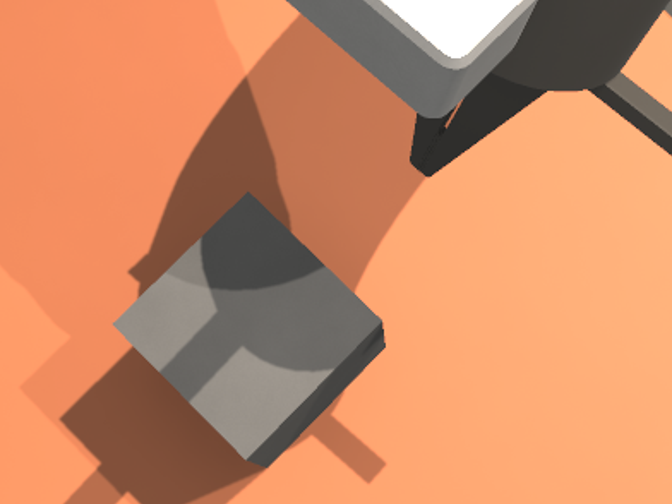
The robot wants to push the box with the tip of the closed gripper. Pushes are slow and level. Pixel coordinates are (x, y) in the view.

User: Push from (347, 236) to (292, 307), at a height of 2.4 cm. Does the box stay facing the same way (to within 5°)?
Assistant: Yes.
